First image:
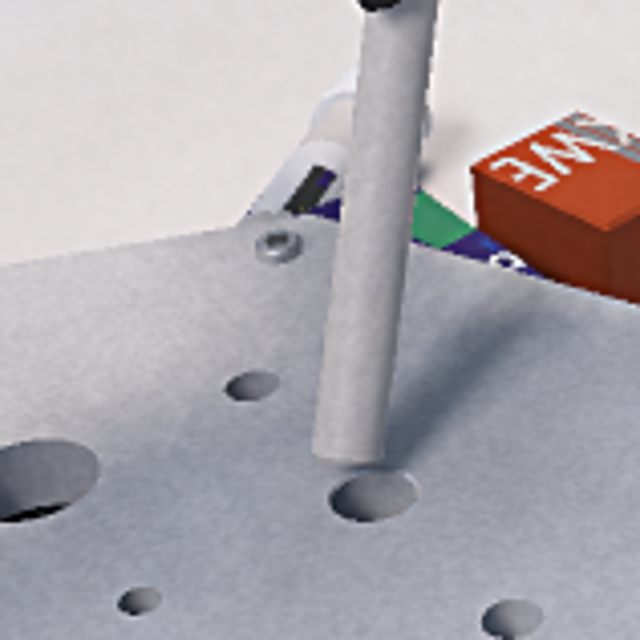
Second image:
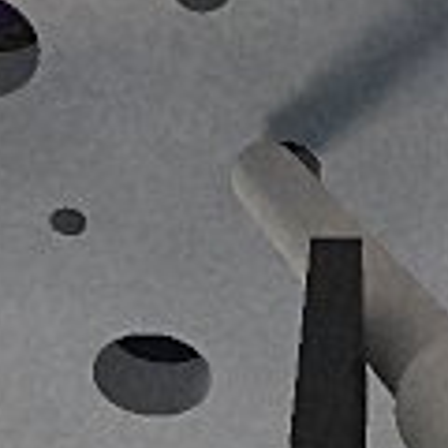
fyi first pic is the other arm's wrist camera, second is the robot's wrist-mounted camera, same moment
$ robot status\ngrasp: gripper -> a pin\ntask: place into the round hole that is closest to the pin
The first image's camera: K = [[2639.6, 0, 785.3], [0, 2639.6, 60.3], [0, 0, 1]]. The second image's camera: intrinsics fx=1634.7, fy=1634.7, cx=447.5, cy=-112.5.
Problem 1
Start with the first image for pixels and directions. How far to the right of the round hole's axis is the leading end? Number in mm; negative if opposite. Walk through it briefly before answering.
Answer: Leading end at [346, 462], round hole at [373, 494]
Gap along the axis ≈ 2.4 mm
Pushed straight in, it lands at [349, 485]
Its miss has a component of 22.6 px to the left
Scale that way ≈ 12.18 px/mm
Offset = 22.6 / 12.18 = 1.9 mm
=> -1.9
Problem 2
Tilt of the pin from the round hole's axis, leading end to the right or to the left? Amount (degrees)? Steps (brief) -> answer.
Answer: Leading end at [346, 462]
30 mm back along its center line: [390, 104]
If it were straight, that would be at [303, 147]
The difference has a component of 94.2 px to the right
At about 12.51 px/mm, that's 94.2 / 12.51 = 7.5 mm
Its rear end leans asin(7.5 / 30) = 14° that way, so its leading end points to the left
=> 14 degrees left
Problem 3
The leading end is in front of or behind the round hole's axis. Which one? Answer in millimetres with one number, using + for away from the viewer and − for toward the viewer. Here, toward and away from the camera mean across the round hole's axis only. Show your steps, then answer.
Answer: The first image: leading end at [346, 462], round hole at [373, 494]
The second image: leading end at [262, 172], round hole at [283, 173]
Let g be the gap along the axis, d the offset away from the first image's camera, and s the offset to the right in the first image
s ≈ -1.9 mm
In the first image it looks 3.0 mm out along the axis: 0.81 g + 0.58 d = 3.0
In the second image it looks 0.2 mm out along the axis: 0.66 g - 0.75 d + 0.01 s = 0.2
Solving: g = 2.4 mm, d = 1.8 mm
=> 1.8
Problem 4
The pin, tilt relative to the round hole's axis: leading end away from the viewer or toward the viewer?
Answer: Toward
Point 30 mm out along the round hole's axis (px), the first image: [332, 181]
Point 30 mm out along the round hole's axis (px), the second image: [249, 437]
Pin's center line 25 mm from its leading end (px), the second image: [334, 254]
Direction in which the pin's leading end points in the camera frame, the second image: [-0.32, -0.08, 0.94]
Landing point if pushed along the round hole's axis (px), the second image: [265, 155]
